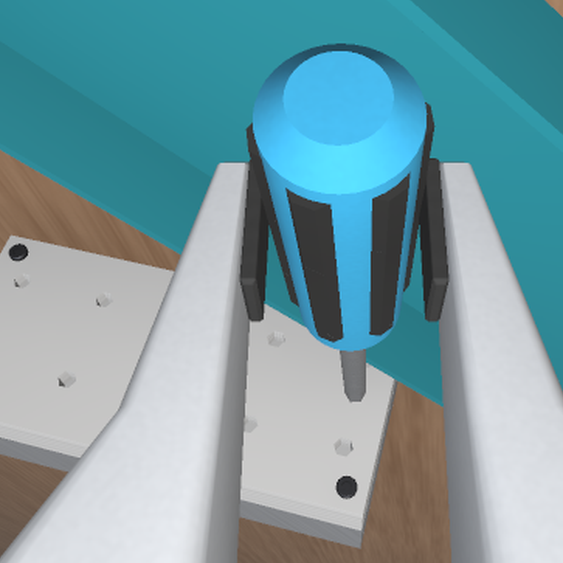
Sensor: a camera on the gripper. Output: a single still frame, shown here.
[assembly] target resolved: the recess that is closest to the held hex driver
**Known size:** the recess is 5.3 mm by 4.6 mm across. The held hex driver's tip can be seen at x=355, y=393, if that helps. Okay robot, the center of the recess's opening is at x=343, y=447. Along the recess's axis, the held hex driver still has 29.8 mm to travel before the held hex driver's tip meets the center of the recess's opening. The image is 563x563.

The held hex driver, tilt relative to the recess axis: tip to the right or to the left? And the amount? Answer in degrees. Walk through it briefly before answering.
Tip at x=355, y=393
50 mm back along its center line: x=351, y=334
If it were straight, that would be at x=358, y=288
The difference has a component of 6.1 px to the left
At about 5.71 px/mm, that's 6.1 / 5.71 = 1.1 mm
Its tail end leans asin(1.1 / 50) = 1° that way, so its tip points to the right
=> 1° right
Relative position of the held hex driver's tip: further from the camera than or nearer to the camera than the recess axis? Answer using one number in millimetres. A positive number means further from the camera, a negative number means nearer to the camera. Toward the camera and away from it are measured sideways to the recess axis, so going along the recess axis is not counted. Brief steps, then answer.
Tip at x=355, y=393, recess at x=343, y=447
Gap along the axis ≈ 29.8 mm
Pushed straight in, it lands at x=353, y=435
Its miss has a component of 12.2 px further from the camera
Scale that way ≈ 3.74 px/mm
Offset = 12.2 / 3.74 = 3.3 mm
=> 3.3
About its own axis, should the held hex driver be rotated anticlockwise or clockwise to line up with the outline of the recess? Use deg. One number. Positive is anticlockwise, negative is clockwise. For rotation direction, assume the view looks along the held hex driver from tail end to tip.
-14
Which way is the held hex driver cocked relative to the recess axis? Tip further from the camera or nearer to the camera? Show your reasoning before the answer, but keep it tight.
If it were straight, the held hex driver would be seen about 21° from end-on
It's seen about 11° from end-on
Its tail end leans 21 - 11 = 10° nearer to the camera, so its tip points further from the camera
=> further
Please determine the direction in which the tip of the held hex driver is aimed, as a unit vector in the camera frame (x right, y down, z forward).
[0.02, 0.38, 0.92]
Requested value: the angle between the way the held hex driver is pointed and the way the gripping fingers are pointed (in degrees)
80
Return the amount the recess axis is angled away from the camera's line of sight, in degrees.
18
